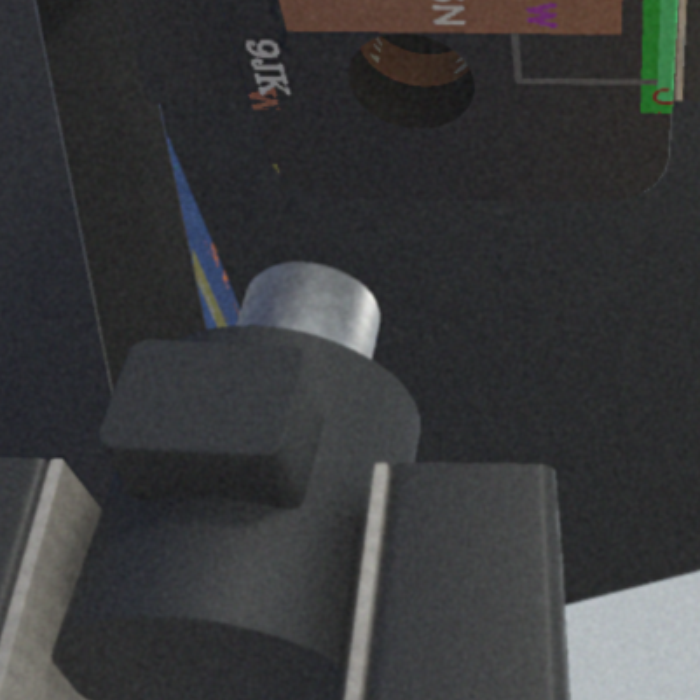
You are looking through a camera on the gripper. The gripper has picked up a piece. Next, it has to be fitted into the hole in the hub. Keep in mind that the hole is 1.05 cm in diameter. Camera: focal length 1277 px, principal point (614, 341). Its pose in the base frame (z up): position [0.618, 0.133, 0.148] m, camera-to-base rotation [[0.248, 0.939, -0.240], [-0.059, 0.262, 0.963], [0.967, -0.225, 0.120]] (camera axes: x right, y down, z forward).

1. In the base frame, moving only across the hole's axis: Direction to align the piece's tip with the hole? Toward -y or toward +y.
-y
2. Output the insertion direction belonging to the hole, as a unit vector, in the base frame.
[-0.89, 0.36, 0.26]
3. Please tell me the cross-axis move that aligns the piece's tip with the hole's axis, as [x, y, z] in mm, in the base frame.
[0.6, -2.2, 5.0]
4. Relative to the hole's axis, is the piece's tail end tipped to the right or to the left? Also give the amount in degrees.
3 degrees left
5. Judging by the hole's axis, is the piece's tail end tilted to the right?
No
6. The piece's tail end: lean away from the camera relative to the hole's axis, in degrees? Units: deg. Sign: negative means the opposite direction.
-1
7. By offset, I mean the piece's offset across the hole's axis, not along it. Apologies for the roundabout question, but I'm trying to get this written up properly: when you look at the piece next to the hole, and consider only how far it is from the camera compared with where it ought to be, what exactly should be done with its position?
Move it closer to the camera
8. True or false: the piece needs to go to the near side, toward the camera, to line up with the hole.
True
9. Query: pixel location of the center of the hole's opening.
(411, 83)
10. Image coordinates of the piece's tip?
(314, 304)
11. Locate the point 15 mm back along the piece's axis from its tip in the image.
(269, 474)
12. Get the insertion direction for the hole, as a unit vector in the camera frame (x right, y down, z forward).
[0.01, -0.80, 0.59]
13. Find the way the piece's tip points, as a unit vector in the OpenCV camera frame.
[0.06, -0.78, 0.62]
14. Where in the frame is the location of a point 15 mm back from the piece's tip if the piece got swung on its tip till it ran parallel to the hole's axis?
(281, 478)
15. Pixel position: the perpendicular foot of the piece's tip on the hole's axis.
(379, 287)
